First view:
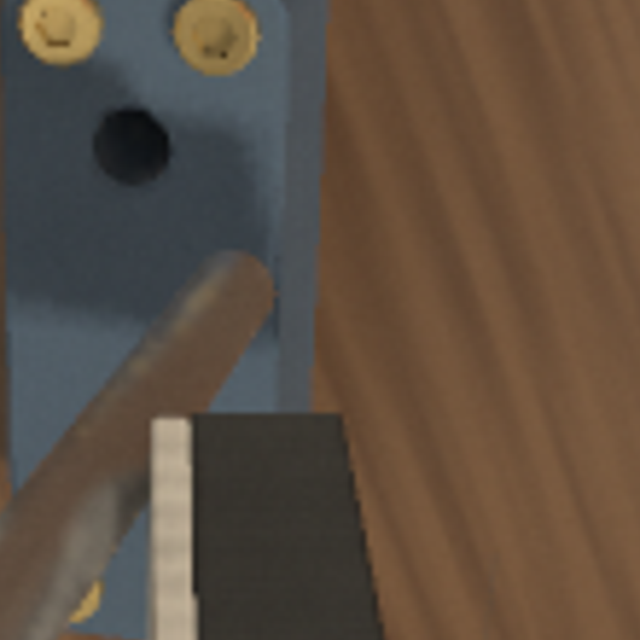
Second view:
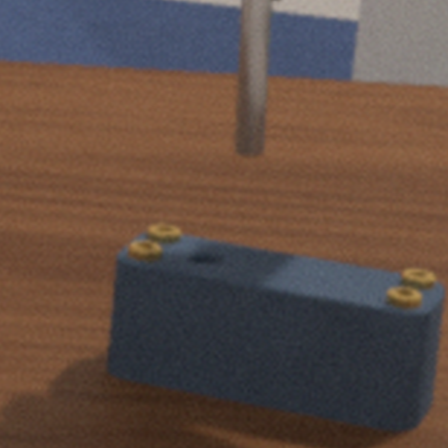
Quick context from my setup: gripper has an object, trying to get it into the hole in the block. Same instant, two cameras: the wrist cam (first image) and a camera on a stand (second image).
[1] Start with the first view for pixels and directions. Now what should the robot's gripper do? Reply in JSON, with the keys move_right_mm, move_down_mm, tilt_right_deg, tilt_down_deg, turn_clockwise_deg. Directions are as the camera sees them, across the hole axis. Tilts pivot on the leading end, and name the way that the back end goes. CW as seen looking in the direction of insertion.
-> {"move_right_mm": -12.3, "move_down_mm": -3.9, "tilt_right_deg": 2, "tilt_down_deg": 2, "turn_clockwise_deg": 0}
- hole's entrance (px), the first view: (129, 149)
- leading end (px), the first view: (234, 288)
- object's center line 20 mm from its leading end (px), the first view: (161, 390)
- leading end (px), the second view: (248, 152)
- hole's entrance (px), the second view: (203, 257)
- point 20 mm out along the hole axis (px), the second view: (213, 158)
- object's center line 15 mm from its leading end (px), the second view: (252, 79)
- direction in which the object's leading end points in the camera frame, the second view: [-0.04, 0.97, 0.22]
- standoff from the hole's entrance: 18.8 mm
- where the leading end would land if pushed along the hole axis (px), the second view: (239, 244)
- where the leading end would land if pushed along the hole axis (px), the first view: (278, 207)
